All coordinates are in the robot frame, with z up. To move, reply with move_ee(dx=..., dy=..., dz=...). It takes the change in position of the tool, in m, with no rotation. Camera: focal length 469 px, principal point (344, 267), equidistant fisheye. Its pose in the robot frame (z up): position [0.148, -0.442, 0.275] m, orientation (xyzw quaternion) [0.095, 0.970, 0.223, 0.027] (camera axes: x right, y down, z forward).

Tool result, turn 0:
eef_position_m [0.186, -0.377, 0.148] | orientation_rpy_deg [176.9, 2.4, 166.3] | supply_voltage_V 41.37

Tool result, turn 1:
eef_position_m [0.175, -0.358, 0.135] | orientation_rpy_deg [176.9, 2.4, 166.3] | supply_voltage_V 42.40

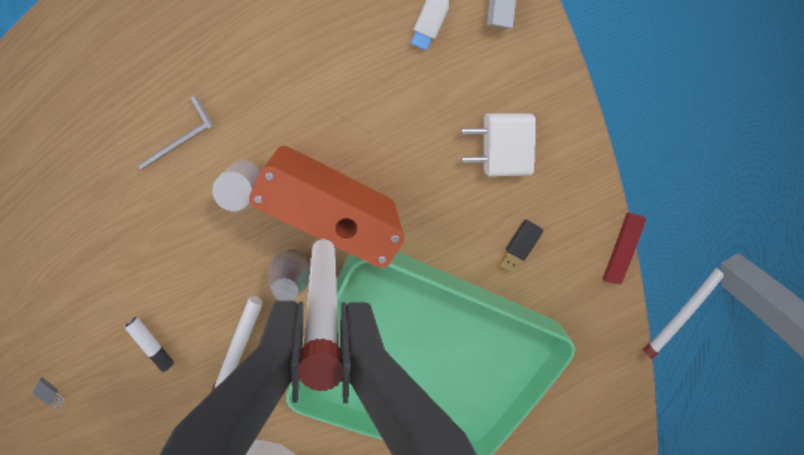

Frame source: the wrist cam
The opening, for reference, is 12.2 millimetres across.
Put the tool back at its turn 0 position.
move_ee(dx=0.011, dy=-0.019, dz=0.013)
